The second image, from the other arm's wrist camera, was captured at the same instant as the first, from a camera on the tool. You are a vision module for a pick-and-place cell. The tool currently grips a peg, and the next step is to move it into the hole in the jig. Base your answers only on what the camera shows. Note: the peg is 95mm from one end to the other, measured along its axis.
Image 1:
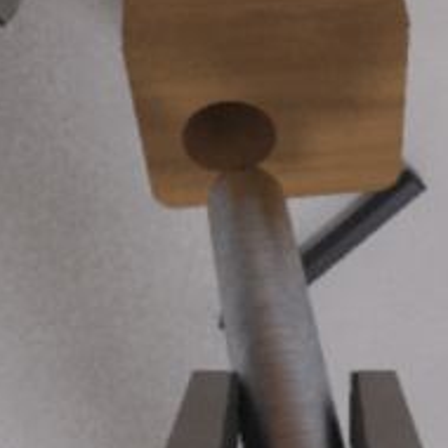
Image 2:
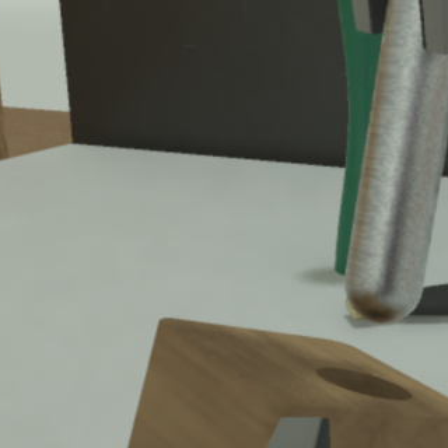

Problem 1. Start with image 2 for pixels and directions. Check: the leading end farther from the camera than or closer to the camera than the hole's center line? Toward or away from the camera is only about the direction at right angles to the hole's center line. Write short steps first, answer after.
Image 2: leading end at (377, 321), hole at (364, 383)
Image 1: leading end at (241, 180), hole at (229, 138)
Let g be the gap along the axis, d the offset away from image 2's camera, and s the offset to the right in image 2
s ≈ -0.7 mm
In image 2 it looks 12.1 mm out along the axis: 0.98 g + 0.21 d = 12.1
In image 1 it looks 1.9 mm across the axis (right is positive): 0.81 d - 0.58 s = 1.9
Solving: g = 12.0 mm, d = 1.8 mm
Final answer: farther
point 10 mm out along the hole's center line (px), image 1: (231, 172)
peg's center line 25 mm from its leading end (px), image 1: (259, 269)
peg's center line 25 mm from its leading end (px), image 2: (398, 192)
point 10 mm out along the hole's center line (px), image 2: (377, 333)
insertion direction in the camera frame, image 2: [-0.27, 0.95, 0.13]
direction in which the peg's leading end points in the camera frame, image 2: [-0.17, 0.98, 0.12]
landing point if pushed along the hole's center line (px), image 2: (361, 380)
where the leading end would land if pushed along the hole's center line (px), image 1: (238, 139)
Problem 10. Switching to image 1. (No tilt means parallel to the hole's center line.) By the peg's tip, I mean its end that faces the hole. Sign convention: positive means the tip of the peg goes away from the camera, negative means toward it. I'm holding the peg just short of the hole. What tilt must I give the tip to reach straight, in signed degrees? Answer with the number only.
-5
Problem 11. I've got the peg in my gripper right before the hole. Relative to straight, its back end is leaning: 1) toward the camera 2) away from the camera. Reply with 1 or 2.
1
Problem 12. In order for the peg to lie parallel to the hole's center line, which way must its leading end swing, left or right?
right
